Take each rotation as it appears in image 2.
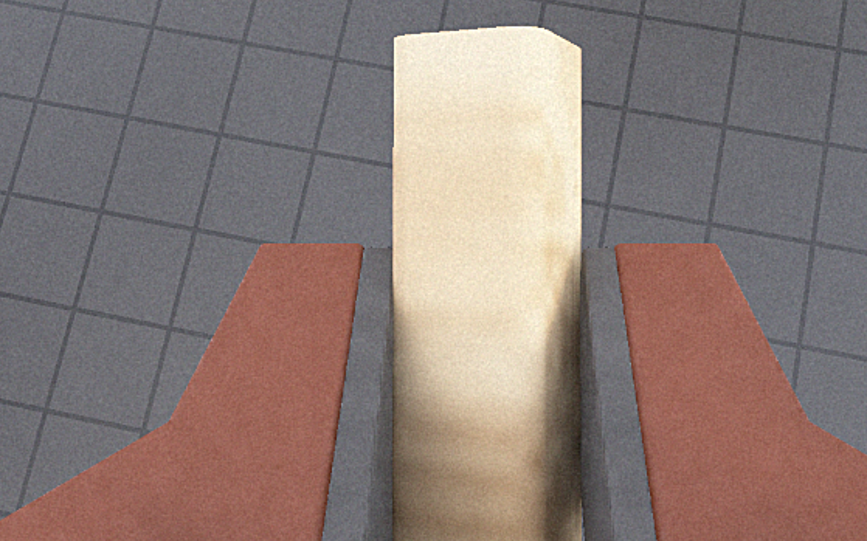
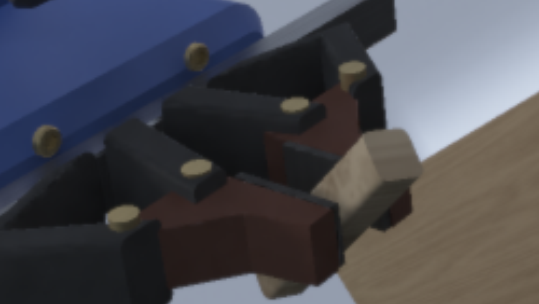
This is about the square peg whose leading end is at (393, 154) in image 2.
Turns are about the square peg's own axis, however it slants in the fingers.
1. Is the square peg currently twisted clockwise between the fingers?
yes
